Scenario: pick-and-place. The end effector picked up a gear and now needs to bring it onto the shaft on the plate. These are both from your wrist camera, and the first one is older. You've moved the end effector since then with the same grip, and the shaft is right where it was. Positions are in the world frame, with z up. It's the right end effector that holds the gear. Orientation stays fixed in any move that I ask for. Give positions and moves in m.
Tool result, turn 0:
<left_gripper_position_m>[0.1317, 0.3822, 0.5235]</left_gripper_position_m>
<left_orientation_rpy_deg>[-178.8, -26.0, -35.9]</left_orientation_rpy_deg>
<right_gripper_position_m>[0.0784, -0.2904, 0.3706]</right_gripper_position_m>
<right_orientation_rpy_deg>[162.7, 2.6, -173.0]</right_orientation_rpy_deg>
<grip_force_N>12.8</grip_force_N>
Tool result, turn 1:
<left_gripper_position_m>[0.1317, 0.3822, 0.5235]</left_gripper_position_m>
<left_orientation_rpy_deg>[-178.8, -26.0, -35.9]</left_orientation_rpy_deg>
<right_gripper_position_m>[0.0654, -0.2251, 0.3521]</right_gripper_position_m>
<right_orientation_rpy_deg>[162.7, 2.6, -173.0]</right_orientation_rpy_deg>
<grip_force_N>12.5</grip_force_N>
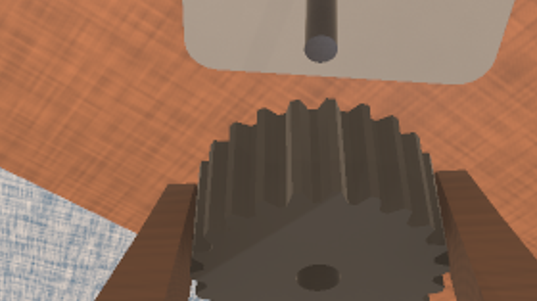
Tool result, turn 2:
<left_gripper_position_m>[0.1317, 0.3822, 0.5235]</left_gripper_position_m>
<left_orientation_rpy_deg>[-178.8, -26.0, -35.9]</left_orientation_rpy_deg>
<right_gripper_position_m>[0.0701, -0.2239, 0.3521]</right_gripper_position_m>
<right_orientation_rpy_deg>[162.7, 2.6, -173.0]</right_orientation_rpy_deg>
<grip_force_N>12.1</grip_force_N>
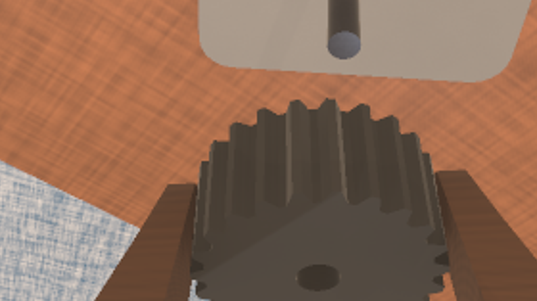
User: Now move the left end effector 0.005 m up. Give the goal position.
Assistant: [0.1317, 0.3822, 0.5285]

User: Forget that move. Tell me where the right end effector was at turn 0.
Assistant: [0.0784, -0.2904, 0.3706]
